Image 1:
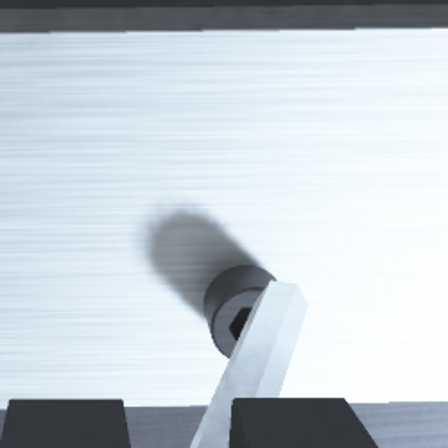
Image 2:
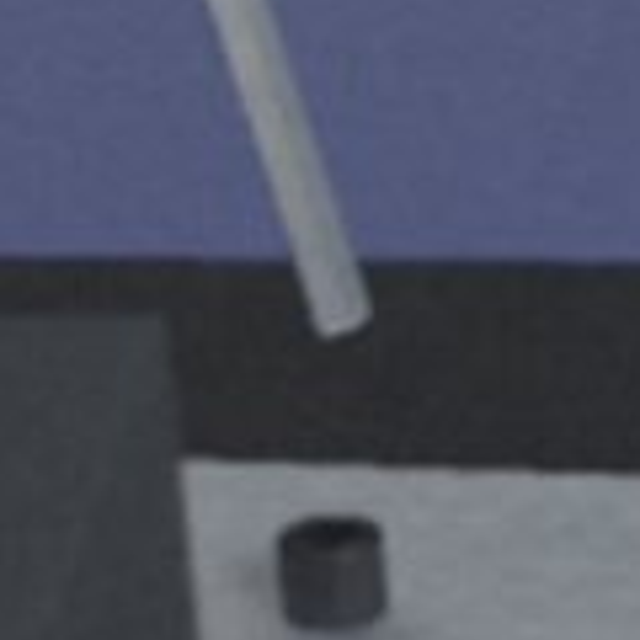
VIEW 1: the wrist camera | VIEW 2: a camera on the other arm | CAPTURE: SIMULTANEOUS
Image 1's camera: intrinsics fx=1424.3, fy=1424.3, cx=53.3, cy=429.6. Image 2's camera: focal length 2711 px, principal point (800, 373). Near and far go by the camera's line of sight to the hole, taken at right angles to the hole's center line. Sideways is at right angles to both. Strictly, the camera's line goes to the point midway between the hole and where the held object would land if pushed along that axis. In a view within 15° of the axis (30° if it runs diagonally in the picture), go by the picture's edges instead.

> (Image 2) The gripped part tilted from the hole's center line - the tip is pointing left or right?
right

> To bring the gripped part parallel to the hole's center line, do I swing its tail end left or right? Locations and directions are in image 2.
right

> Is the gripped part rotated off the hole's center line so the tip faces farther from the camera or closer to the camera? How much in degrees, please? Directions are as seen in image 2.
closer, 10°

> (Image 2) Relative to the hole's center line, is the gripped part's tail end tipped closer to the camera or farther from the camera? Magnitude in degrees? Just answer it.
farther, 10°

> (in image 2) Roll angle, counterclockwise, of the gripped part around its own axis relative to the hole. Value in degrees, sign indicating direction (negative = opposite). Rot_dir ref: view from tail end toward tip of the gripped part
-1

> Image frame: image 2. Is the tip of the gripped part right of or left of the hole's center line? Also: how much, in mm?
right, 3.2 mm

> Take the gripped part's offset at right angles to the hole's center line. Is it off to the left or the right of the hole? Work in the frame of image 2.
right

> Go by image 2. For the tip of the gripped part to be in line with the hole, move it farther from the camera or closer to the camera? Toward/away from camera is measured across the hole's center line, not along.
closer
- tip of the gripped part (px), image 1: (282, 303)
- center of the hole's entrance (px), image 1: (252, 327)
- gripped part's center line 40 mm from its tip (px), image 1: (234, 426)
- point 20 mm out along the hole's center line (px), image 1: (278, 393)
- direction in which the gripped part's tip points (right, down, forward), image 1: [0.25, -0.36, 0.90]
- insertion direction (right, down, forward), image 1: [-0.03, -0.46, 0.89]
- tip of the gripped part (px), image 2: (345, 325)
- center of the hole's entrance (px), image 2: (329, 533)
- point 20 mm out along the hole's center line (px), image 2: (314, 348)
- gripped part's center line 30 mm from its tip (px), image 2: (249, 44)
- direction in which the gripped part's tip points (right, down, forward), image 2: [0.28, 0.93, 0.23]
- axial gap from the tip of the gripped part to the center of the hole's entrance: 18.5 mm
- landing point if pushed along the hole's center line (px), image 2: (357, 490)
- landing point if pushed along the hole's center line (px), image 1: (257, 248)
